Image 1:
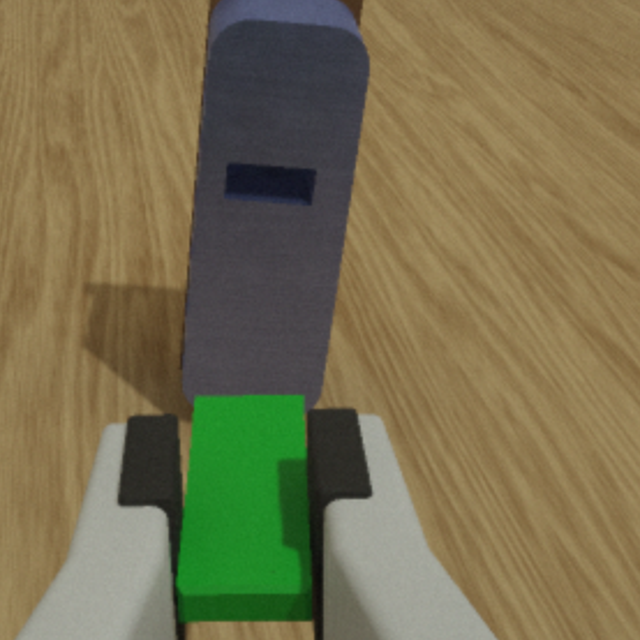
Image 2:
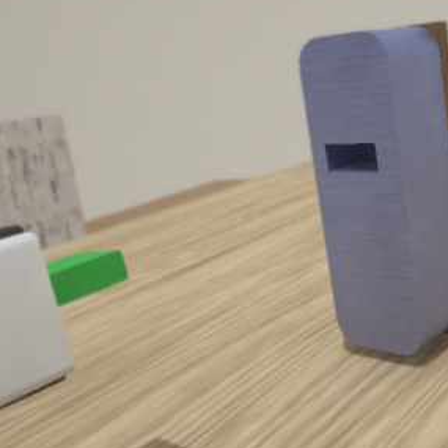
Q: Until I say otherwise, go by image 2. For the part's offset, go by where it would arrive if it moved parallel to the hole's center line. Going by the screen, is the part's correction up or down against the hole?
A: The correction is up on the screen.
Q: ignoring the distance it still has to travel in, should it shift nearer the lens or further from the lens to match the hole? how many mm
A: nearer the lens, 7 mm
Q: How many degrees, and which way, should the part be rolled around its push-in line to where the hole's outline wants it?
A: 7.1° clockwise.
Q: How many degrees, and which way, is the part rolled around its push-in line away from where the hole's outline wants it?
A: 7.1° counterclockwise.
